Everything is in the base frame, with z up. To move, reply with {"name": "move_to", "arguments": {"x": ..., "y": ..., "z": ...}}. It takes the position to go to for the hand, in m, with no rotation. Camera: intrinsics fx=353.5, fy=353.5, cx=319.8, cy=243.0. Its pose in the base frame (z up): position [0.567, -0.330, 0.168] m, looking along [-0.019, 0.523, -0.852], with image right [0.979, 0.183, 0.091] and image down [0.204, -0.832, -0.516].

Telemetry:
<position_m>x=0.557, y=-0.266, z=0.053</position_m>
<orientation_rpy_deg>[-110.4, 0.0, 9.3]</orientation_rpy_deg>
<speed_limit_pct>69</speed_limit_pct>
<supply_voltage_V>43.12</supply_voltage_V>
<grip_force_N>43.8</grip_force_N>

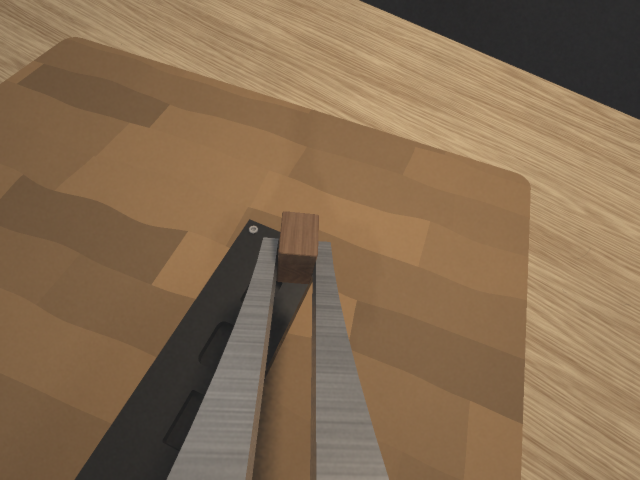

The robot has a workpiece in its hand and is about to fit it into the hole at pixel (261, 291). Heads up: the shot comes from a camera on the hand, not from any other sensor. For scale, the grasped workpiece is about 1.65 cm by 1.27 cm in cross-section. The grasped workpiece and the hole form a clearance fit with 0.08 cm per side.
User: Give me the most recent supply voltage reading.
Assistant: 43.12 V

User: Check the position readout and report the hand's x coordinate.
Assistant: 0.557 m

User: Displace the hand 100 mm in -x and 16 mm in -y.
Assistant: {"name": "move_to", "arguments": {"x": 0.457, "y": -0.282, "z": 0.053}}

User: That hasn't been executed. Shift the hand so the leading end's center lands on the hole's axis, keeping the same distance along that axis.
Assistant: {"name": "move_to", "arguments": {"x": 0.542, "y": -0.265, "z": 0.053}}
